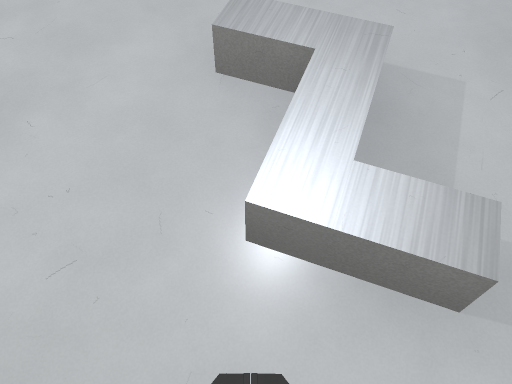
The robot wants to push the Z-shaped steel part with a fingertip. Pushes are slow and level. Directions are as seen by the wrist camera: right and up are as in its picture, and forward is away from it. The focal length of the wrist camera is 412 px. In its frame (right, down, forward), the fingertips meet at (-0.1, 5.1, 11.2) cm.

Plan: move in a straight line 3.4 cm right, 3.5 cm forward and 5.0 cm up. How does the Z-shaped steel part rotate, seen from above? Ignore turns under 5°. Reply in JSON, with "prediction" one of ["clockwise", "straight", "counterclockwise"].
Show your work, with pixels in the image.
The push goes from (250, 378) to (347, 193).
In the image, it goes mostly up.
The center of mass is at (327, 122). Projected to the push's height, it's at (324, 132).
The push's line passes right of the center of mass.
Pushing up, right of the center of mass, turns it counterclockwise.
Answer: {"prediction": "counterclockwise"}
